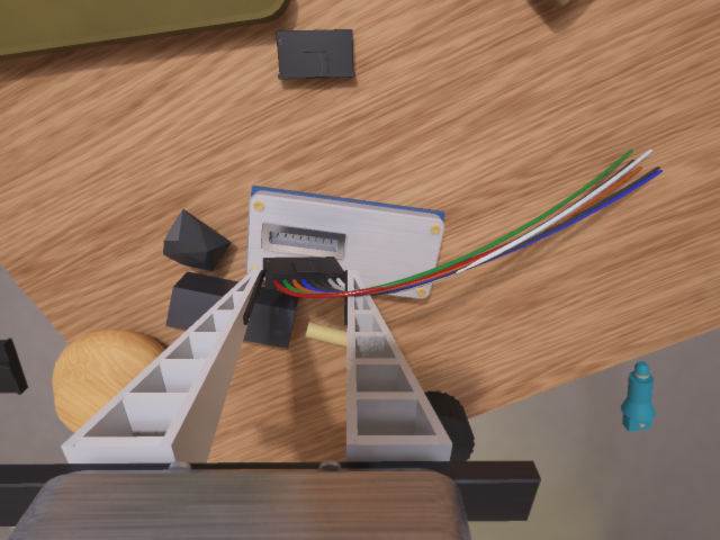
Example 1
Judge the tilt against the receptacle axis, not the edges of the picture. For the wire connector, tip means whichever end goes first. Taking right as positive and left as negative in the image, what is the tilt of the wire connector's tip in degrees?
-17°
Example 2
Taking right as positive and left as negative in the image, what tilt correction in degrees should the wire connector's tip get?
17°
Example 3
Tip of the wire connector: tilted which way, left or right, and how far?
17° to the left
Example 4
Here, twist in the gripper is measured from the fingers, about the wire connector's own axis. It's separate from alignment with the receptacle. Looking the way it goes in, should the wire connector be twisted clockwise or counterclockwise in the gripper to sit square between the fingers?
It should be twisted counterclockwise in the gripper.
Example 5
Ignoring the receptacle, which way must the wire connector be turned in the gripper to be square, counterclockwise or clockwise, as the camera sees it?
It must be turned counterclockwise in the gripper.
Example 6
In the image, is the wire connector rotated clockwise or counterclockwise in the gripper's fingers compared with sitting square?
clockwise
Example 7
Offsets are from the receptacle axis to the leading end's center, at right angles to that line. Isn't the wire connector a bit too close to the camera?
No
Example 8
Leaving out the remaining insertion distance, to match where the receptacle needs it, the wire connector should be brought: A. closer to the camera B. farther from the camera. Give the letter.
A
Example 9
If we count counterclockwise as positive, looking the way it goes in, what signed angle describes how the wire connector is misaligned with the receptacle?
2°
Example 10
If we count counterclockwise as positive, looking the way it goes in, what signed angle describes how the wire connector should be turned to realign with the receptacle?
-2°
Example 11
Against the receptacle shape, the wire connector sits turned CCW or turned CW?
CCW
